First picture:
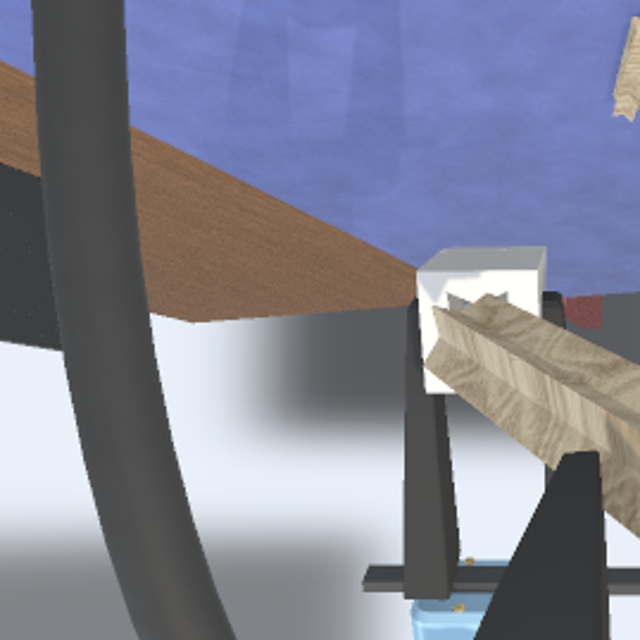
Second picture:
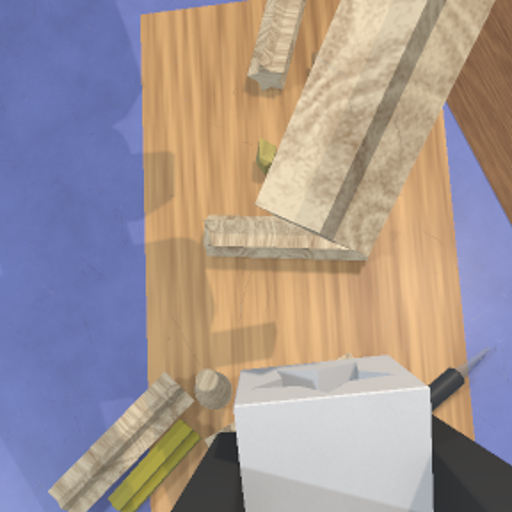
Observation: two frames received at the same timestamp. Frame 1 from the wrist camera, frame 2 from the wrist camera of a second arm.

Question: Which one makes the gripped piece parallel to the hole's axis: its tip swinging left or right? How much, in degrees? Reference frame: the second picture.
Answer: right, 30 degrees

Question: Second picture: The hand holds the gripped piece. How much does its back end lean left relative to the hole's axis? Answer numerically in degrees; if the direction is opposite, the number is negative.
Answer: -30

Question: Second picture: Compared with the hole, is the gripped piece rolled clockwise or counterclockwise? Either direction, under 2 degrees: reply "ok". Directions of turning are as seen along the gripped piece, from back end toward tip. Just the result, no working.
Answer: counterclockwise

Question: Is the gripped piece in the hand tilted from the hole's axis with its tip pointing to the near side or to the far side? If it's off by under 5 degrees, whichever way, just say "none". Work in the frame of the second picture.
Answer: none

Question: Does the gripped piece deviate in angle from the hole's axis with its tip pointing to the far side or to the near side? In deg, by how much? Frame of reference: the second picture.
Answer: 0 degrees

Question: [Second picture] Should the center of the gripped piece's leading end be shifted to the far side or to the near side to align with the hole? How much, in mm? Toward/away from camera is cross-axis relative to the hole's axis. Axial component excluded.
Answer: near side, 7 mm

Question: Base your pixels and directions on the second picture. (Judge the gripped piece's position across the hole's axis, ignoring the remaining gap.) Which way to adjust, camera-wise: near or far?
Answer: Near.
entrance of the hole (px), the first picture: (479, 333)
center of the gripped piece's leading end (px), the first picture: (465, 339)
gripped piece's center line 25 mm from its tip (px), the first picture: (499, 360)
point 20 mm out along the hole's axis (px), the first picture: (471, 348)
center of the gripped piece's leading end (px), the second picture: (309, 230)
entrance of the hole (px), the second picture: (320, 376)
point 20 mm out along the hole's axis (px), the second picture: (314, 294)
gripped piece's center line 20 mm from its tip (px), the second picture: (347, 146)
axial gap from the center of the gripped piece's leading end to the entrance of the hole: 35 mm
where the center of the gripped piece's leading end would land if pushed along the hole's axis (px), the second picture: (319, 371)
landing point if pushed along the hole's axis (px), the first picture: (479, 314)

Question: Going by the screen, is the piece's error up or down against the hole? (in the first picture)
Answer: The error is up on the screen.

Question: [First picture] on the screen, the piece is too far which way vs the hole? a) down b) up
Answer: b

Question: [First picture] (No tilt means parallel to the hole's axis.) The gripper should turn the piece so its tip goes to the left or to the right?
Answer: So the tip goes to the right.

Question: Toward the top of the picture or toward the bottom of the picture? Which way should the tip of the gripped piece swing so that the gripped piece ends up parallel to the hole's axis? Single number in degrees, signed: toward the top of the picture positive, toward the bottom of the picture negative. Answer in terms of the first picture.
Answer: -1
